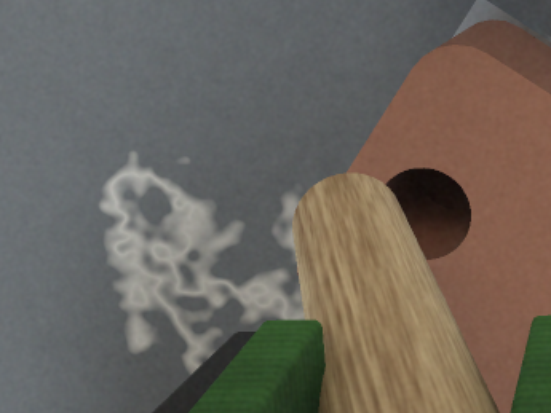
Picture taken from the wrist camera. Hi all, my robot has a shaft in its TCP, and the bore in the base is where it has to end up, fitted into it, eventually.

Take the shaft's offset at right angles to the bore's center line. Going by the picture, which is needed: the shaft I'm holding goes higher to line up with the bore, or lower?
lower
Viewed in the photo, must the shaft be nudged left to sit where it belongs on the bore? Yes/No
No
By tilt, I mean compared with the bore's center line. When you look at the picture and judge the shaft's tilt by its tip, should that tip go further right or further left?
The tip should go further right.
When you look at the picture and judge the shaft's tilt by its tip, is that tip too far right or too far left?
The tip is too far left.
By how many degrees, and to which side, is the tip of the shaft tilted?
22° to the left
